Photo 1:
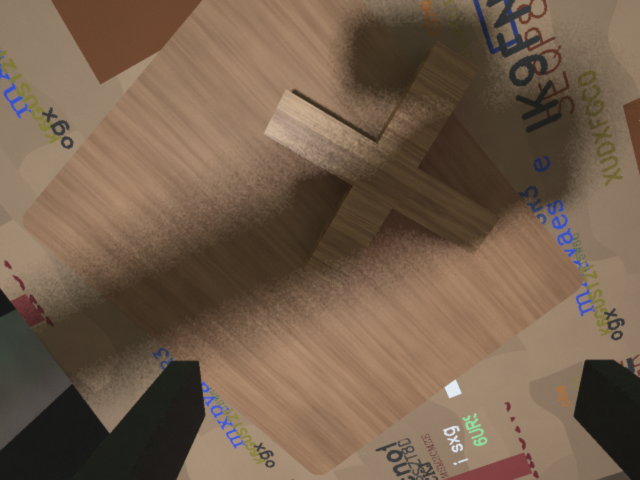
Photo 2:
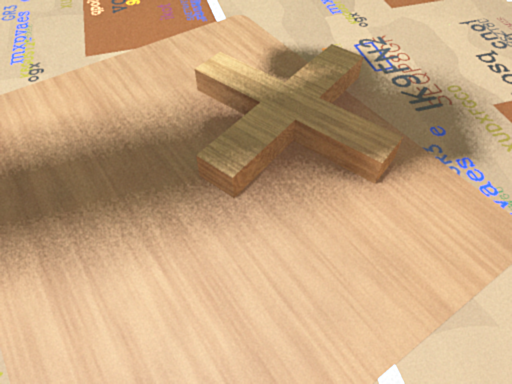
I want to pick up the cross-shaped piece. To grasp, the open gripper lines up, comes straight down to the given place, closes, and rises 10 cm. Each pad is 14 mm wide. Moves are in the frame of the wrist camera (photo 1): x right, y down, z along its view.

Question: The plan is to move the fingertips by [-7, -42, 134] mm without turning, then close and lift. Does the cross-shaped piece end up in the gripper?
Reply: No.
